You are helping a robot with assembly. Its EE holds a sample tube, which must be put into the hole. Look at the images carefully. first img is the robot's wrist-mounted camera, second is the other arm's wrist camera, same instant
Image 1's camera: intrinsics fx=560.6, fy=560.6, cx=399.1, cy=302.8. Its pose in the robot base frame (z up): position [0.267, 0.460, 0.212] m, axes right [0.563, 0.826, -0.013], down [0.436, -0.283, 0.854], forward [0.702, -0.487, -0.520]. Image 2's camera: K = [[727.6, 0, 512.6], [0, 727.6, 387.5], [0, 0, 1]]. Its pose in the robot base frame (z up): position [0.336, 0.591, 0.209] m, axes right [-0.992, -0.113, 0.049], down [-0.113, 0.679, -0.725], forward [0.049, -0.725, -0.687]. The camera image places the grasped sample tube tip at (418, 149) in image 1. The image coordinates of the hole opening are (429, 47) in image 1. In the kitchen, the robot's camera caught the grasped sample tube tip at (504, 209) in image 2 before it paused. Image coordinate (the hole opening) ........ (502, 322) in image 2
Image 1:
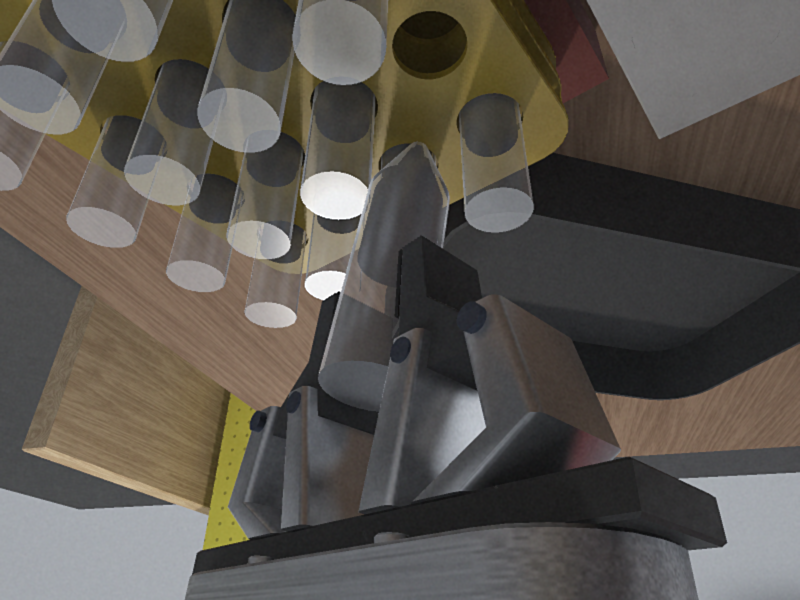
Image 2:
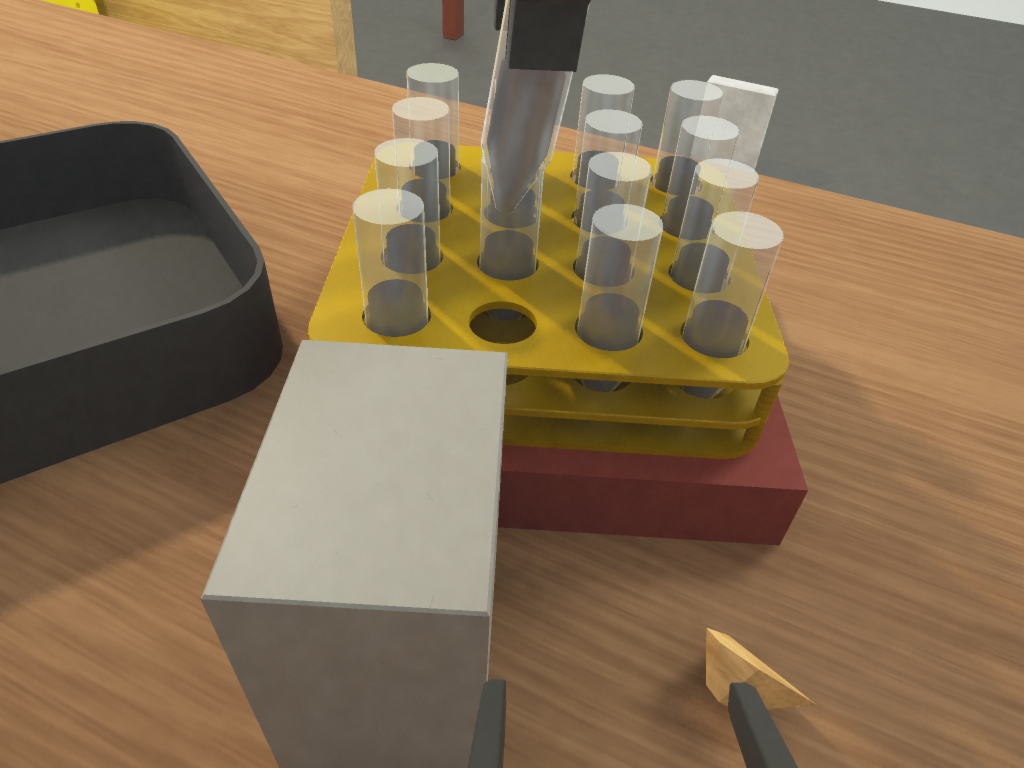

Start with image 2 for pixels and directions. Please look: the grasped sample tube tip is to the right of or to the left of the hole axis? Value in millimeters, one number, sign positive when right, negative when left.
-1.2
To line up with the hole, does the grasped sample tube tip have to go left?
No
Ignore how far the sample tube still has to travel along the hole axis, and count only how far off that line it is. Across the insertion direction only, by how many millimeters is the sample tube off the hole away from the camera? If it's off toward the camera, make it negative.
+5.3 mm
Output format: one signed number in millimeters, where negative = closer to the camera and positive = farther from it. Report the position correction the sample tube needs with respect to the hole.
-5.3
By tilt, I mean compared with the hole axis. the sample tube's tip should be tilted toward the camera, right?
no
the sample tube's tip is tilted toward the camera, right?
yes
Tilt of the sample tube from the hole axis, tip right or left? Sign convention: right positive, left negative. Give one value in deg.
-9
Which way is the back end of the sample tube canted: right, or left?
It's canted right.
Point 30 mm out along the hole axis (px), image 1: (431, 118)
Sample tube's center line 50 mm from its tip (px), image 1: (387, 302)
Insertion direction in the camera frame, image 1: [0.01, -0.85, 0.52]
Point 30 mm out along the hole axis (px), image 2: (506, 240)
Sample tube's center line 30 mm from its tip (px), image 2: (525, 105)
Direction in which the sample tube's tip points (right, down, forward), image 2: [-0.20, 0.75, 0.64]
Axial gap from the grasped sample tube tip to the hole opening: 37.0 mm
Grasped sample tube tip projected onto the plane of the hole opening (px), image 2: (499, 311)
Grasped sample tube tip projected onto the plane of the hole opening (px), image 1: (417, 60)
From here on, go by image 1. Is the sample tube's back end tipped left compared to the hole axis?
Yes
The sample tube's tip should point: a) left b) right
a
